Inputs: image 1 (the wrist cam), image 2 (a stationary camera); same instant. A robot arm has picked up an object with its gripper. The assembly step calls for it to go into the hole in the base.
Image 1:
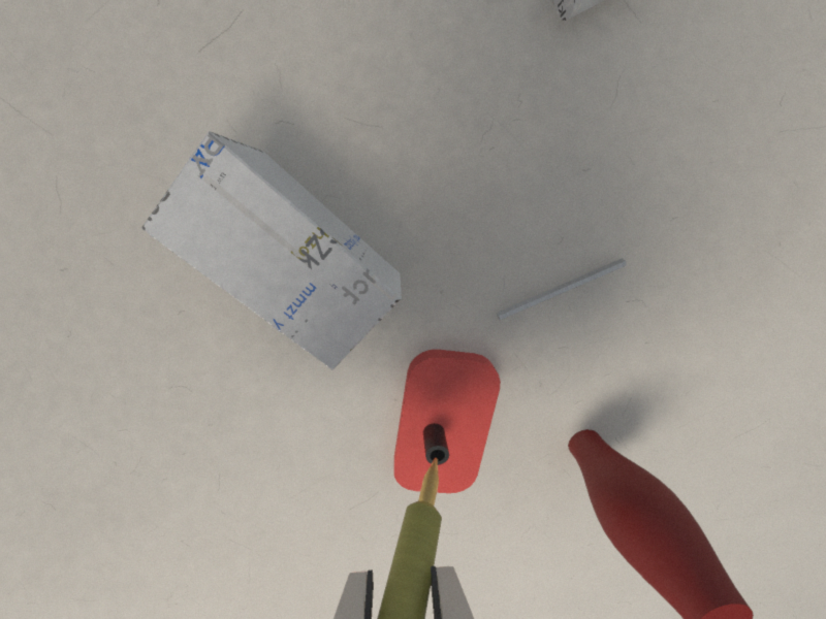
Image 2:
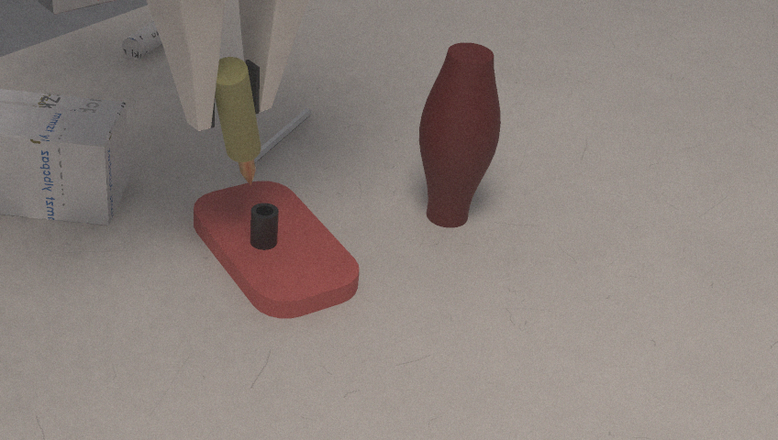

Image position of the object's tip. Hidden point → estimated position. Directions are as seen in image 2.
x=250, y=183

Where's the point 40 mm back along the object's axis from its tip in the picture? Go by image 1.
x=407, y=587

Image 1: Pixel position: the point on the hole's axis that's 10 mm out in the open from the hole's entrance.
x=440, y=475

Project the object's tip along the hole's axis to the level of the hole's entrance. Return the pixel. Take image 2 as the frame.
x=250, y=203

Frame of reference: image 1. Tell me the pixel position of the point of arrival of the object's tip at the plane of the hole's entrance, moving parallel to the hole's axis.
x=433, y=442

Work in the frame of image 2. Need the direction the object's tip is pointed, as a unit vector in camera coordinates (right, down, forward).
[0.02, 0.57, 0.82]

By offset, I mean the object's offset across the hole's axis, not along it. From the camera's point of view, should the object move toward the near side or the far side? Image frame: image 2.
Toward the near side.

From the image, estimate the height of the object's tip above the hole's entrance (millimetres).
9 mm

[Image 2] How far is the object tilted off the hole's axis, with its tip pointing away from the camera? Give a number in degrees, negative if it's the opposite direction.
19.9

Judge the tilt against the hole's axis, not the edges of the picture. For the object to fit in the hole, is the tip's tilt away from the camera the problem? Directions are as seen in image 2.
Yes

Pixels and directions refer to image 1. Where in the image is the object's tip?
x=435, y=458

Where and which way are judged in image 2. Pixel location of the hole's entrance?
x=264, y=210

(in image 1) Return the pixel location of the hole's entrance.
x=437, y=455

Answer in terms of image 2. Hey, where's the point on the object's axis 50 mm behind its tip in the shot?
x=232, y=91

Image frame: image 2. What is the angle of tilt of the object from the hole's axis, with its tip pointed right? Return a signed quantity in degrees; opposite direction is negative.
7.3

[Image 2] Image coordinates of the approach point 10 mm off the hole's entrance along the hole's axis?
x=265, y=187
